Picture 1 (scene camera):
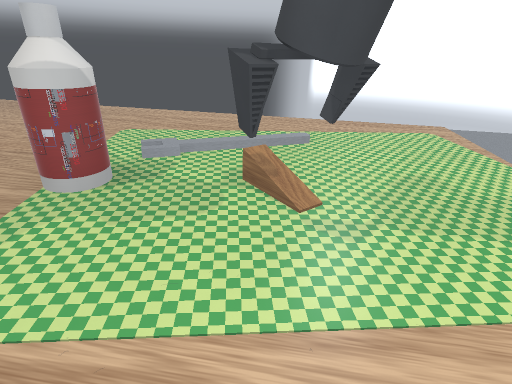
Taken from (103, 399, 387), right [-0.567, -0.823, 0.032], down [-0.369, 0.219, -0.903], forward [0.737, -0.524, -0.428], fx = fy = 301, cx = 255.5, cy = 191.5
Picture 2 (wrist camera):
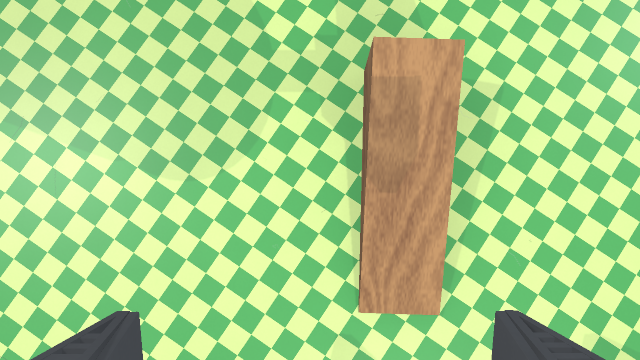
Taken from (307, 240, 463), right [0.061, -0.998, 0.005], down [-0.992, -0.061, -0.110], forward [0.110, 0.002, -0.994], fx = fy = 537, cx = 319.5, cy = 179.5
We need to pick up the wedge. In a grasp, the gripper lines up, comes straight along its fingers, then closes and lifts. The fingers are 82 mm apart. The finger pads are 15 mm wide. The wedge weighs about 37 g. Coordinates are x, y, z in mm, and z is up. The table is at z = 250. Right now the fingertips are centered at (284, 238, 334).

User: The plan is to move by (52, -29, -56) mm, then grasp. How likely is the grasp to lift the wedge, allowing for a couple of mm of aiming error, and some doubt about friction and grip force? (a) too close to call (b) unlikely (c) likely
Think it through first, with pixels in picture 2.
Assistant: Open fingertips: (292, 162) and (527, 162)
Their height above the table: 28 mm
Way in: clear.
Between the pads: nothing. They close 4 mm short of it.
Answer: b

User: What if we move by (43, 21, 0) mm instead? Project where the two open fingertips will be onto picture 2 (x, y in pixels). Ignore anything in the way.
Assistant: (75, 151) and (412, 151)

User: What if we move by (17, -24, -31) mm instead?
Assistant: (263, 266) and (540, 265)

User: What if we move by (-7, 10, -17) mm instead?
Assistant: (122, 352) and (433, 351)

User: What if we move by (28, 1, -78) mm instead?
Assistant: (212, 225) and (425, 225)

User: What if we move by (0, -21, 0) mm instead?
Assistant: (232, 344) and (582, 344)
